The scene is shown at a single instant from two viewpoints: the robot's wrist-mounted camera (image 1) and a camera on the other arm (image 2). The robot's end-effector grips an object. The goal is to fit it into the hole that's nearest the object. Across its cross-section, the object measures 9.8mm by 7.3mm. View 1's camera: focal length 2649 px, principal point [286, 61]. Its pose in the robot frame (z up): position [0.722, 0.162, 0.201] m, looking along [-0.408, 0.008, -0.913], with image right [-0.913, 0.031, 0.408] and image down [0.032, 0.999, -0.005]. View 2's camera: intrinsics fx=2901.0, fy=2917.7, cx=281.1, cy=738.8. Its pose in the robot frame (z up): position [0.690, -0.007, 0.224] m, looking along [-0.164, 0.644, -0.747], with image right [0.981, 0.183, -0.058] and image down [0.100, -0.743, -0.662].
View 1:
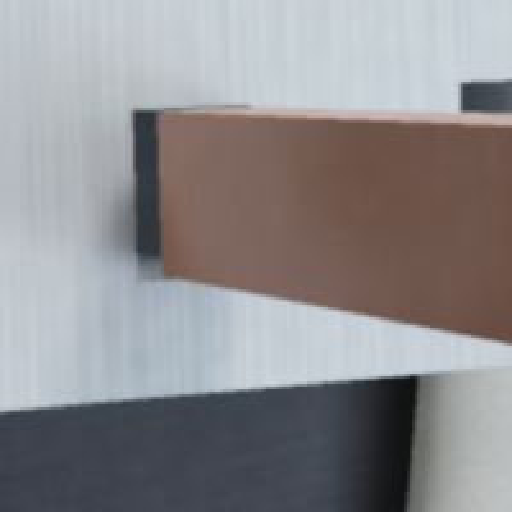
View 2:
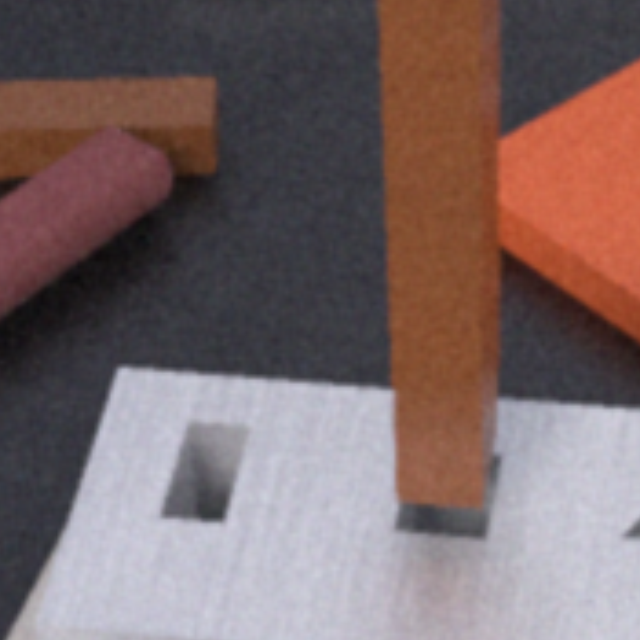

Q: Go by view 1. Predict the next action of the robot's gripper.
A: It's lined up and straight, so guide it straight in.
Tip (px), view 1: [214, 190]
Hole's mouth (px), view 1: [195, 192]
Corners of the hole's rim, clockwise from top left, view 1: [131, 109], [251, 104], [257, 273], [137, 282]
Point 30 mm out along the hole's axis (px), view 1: [418, 216]
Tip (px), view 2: [447, 467]
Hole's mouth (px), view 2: [448, 492]
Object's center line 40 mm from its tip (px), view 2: [441, 70]
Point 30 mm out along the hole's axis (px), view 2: [443, 211]
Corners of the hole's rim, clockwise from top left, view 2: [412, 446], [502, 454], [486, 539], [393, 531]
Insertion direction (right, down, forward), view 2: [0.06, 0.66, 0.75]
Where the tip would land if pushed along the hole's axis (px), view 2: [448, 494]
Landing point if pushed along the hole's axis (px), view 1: [194, 188]
